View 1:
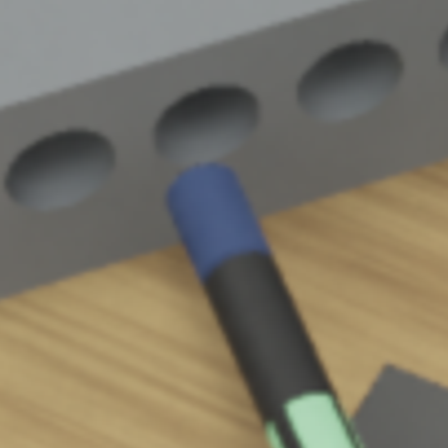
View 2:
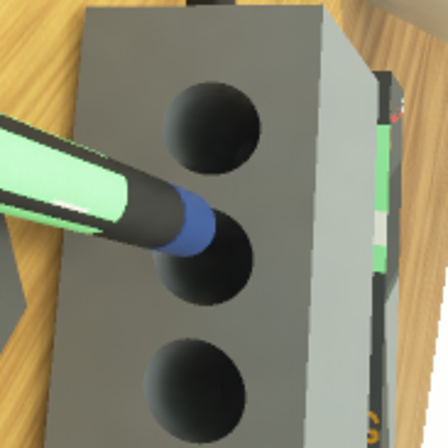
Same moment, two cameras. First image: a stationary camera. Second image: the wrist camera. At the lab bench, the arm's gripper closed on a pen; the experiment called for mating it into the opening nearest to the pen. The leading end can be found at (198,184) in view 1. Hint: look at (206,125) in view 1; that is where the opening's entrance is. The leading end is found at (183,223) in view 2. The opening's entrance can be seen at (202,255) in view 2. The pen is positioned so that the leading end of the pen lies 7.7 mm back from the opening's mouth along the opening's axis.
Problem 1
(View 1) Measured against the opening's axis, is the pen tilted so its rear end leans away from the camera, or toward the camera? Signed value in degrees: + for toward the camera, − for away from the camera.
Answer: 0
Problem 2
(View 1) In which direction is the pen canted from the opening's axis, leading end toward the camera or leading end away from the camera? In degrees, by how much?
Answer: 0°
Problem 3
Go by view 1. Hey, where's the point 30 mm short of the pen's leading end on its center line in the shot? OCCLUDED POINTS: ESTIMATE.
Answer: (285,377)
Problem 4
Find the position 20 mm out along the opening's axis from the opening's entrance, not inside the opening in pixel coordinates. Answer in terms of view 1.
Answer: (259,248)
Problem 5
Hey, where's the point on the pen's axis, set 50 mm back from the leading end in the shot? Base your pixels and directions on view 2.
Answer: (39,176)
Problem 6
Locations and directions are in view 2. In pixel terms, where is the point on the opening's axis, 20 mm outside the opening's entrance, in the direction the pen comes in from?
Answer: (158,241)
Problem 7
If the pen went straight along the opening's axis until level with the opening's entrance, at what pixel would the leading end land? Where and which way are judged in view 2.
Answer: (199,230)
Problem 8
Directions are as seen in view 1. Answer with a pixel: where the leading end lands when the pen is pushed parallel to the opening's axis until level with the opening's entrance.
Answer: (178,137)
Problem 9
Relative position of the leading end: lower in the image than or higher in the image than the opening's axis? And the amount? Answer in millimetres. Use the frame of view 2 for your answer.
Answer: higher, 3.3 mm
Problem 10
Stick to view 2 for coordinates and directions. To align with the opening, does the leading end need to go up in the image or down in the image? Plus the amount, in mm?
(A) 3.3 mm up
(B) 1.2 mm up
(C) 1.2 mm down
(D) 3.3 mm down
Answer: D
